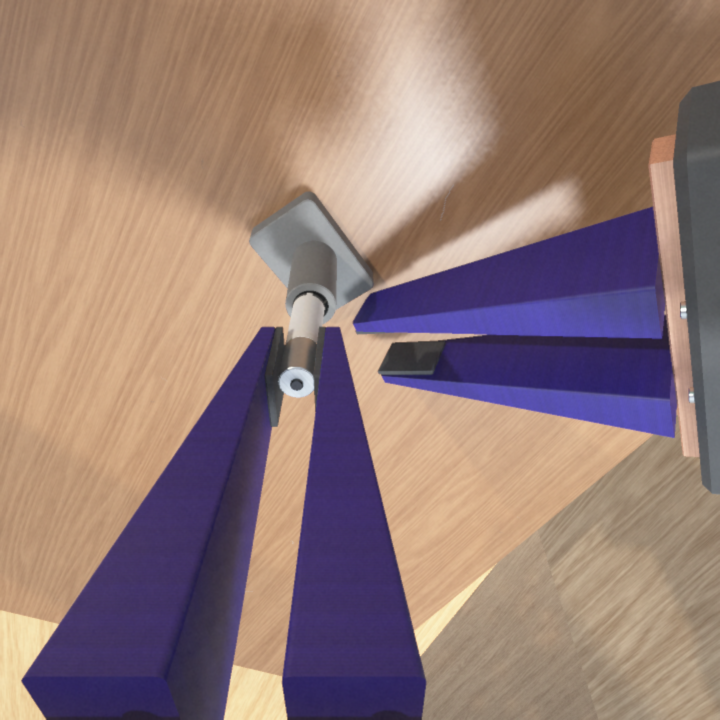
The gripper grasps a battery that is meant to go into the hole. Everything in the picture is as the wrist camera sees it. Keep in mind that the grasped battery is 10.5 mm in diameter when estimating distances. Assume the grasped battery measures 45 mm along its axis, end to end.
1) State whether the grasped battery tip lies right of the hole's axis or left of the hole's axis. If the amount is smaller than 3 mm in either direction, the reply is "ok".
ok
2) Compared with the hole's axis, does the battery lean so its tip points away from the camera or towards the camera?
Away
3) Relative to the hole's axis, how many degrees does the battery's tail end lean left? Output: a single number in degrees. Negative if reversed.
2
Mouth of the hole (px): [310, 306]
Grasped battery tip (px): [309, 306]
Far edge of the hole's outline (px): [309, 321]
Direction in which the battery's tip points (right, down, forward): [0.00, -0.56, 0.83]
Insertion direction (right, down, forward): [-0.02, -0.61, 0.80]
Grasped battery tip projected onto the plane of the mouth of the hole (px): [309, 305]
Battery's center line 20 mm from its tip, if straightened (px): [305, 340]
